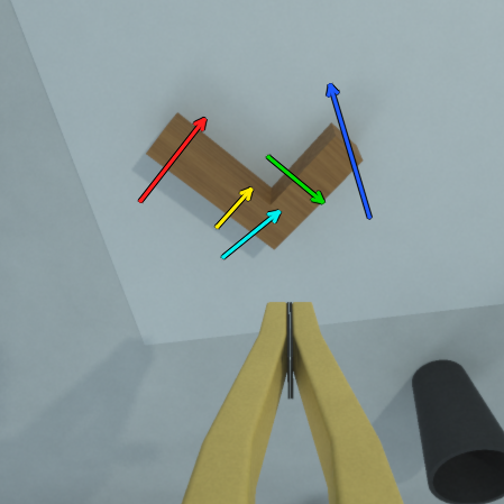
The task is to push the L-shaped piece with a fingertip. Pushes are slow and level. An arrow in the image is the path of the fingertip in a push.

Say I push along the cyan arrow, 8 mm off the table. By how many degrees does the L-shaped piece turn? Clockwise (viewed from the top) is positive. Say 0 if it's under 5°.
-23
